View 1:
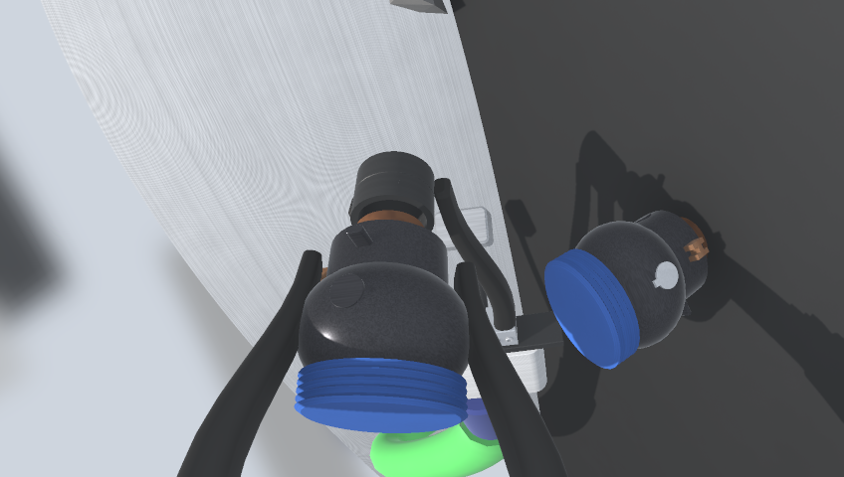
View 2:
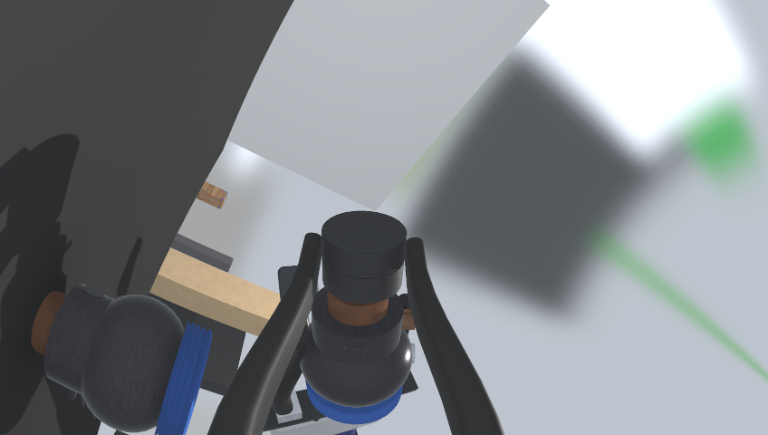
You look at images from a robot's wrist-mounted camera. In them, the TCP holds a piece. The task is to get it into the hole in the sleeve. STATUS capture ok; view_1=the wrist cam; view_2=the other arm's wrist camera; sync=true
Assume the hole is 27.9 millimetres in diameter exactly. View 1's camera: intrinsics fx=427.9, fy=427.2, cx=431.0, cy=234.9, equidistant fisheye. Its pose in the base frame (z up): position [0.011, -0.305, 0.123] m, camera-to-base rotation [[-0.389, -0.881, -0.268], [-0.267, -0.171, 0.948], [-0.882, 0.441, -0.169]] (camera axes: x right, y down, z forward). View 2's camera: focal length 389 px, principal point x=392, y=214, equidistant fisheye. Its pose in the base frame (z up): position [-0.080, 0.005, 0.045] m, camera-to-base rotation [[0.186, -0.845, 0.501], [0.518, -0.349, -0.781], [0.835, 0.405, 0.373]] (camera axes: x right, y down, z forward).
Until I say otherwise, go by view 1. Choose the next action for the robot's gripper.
Shift the piece 5.0 mm away from the camera. Then push it straight in.
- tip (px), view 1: x=390, y=231
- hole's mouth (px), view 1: x=392, y=222
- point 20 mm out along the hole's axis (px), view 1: x=389, y=265
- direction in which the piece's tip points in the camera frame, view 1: [0.00, -0.81, 0.59]
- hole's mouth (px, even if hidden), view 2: x=362, y=278
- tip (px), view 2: x=358, y=287
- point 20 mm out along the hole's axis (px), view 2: x=360, y=314
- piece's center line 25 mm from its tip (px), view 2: x=356, y=328
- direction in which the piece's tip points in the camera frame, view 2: [0.09, -0.90, -0.43]
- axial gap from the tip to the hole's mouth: 8.3 mm
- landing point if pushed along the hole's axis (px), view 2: x=358, y=272
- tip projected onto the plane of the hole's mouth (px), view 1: x=391, y=214
